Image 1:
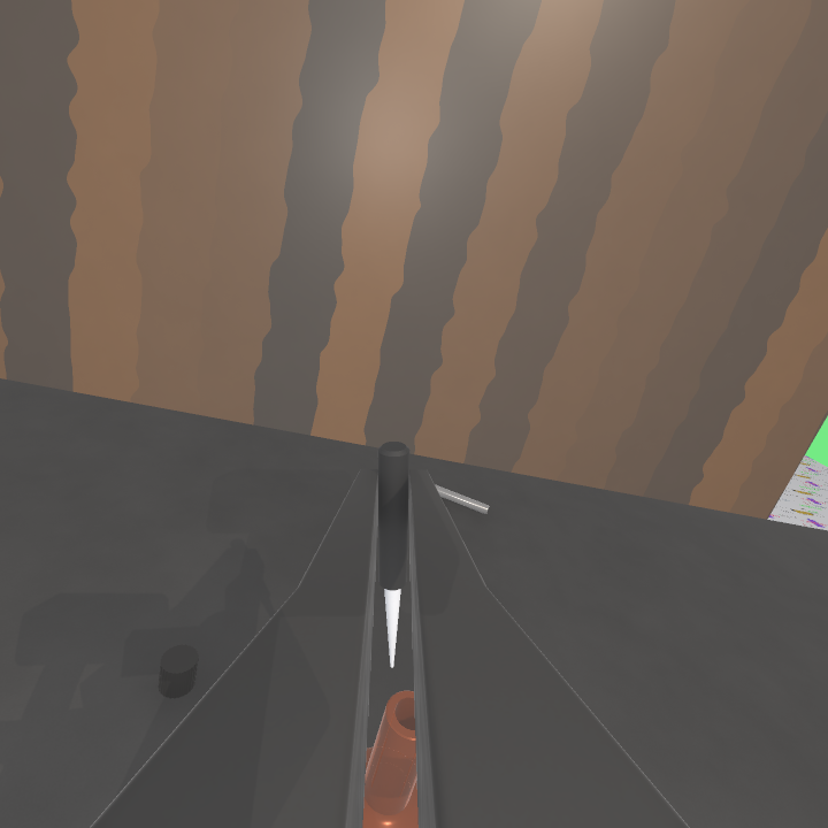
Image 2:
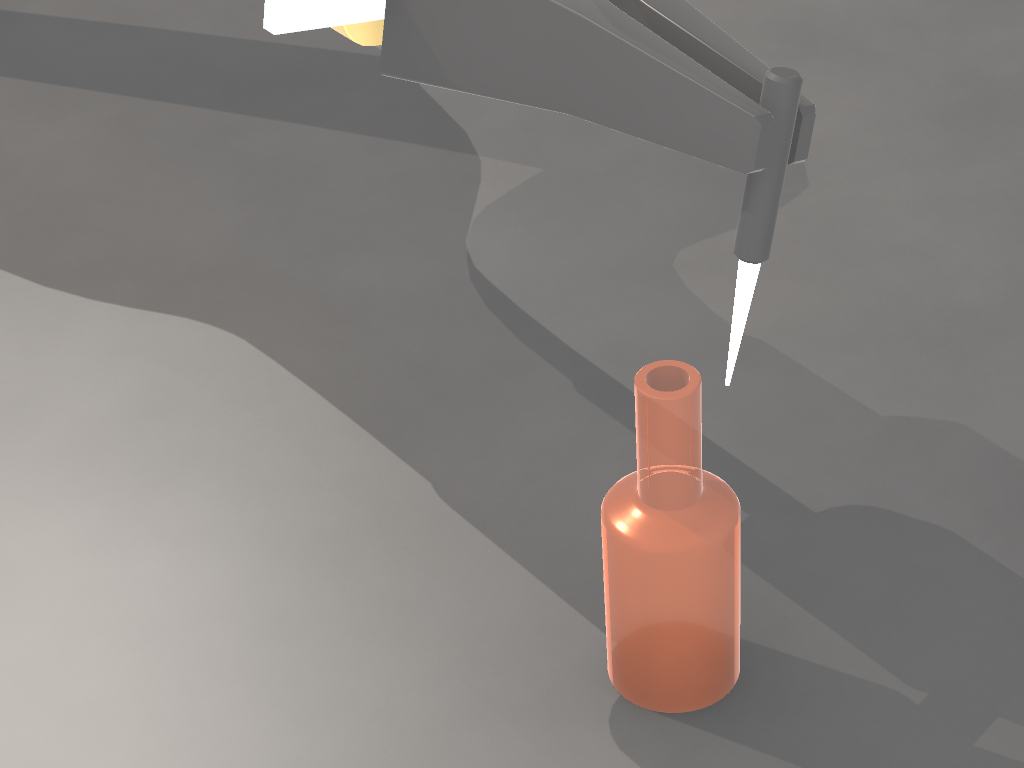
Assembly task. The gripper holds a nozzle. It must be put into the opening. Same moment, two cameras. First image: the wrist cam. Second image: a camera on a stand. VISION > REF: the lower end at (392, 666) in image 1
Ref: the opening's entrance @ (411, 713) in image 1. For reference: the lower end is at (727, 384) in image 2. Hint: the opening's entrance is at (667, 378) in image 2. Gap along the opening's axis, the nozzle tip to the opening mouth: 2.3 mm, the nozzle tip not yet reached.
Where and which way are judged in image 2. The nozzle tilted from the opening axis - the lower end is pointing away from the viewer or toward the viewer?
toward
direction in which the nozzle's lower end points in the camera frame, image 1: [-0.02, 0.93, 0.36]
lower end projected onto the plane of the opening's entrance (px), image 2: (727, 392)
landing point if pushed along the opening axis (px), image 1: (390, 671)
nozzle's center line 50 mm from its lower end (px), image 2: (763, 187)
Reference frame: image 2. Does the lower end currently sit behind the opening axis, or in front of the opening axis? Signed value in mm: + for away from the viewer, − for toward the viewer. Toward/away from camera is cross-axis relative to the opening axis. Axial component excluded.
-5.9
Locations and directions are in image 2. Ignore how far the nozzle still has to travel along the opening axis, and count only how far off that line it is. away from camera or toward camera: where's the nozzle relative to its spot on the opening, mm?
toward camera, 5.9 mm
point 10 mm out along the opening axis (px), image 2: (667, 343)
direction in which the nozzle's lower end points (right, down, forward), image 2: [-0.12, 0.87, 0.48]
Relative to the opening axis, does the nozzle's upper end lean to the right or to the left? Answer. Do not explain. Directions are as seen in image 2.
right
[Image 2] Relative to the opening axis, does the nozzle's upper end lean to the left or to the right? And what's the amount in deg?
right, 9.4°
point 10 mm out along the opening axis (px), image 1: (420, 689)
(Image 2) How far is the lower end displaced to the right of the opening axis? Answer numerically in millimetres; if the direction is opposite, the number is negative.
13.8
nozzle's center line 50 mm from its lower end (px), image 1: (393, 533)
